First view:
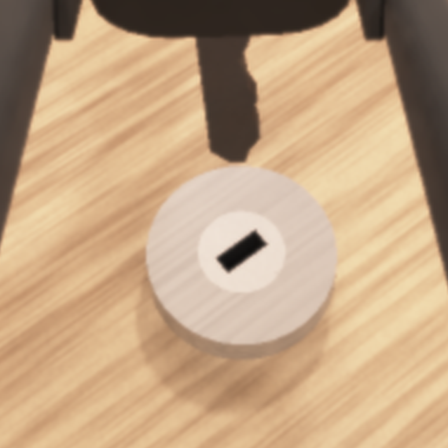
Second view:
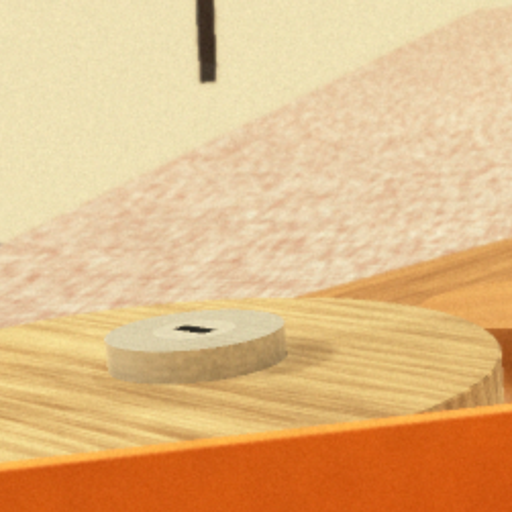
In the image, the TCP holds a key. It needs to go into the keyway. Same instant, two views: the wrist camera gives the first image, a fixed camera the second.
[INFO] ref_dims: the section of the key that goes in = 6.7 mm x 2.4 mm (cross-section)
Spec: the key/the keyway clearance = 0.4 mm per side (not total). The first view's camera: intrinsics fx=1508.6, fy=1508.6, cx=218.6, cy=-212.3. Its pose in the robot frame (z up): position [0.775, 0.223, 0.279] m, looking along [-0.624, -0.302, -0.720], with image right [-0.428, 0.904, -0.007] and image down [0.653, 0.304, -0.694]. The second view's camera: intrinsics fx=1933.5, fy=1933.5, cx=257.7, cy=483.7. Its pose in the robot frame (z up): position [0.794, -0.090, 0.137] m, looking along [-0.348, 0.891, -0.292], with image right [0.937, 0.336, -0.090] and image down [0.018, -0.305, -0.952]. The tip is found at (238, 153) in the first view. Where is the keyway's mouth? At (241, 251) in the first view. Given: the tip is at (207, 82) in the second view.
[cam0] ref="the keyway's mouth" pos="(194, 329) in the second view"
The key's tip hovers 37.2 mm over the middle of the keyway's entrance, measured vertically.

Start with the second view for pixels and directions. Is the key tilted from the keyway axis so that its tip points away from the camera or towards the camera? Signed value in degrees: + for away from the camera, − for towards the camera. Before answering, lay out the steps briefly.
If it were straight, the key would be seen about 85° from end-on
It's seen about 82° from end-on
Its back end leans 85 - 82 = 3° towards the camera, so its tip points away from the camera
=> +3

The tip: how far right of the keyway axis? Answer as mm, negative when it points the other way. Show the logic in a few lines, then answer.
Tip at (207, 82), keyway at (194, 329)
Gap along the axis ≈ 37.2 mm
Pushed straight in, it lands at (231, 326)
Its miss has a component of 37.2 px right
Scale that way ≈ 6.49 px/mm
Offset = 37.2 / 6.49 = 5.7 mm
=> +5.7

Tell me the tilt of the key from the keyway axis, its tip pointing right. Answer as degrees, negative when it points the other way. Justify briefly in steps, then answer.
Tip at (207, 82)
10 mm back along its center line: (205, 13)
If it were straight, that would be at (201, 13)
The difference has a component of 3.9 px right
At about 6.81 px/mm, that's 3.9 / 6.81 = 0.6 mm
Its back end leans asin(0.6 / 10) = 3° that way, so its tip points left
=> -3

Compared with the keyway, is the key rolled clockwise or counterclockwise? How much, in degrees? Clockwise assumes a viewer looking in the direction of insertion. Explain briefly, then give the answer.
Across its tip, its midline runs from (199, 82) to (215, 81)
Matched to the keyway, that would run from (201, 82) to (213, 81)
So it's rolled about 37° clockwise
=> clockwise, 37°

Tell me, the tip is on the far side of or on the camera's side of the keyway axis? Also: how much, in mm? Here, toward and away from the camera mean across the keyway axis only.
camera's side, 0.3 mm

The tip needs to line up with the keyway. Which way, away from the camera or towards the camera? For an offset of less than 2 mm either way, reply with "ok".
ok
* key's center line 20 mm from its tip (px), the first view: (229, 72)
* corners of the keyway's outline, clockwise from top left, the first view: (214, 258), (255, 229), (268, 244), (227, 274)
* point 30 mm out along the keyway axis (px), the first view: (242, 143)
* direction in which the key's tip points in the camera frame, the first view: [0.06, 0.65, 0.76]
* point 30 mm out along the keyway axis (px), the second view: (174, 134)
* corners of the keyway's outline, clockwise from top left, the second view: (171, 329), (186, 325), (218, 329), (202, 334)
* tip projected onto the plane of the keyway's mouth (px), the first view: (237, 288)

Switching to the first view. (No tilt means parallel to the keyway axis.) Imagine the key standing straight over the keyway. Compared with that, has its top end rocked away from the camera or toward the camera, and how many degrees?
Toward the camera, 3 degrees.

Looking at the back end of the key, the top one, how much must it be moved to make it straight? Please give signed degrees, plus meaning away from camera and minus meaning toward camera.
+3°

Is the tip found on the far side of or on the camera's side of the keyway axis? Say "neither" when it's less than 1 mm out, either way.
camera's side

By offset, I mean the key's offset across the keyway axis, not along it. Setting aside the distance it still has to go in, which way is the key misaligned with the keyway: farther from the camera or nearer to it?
Nearer
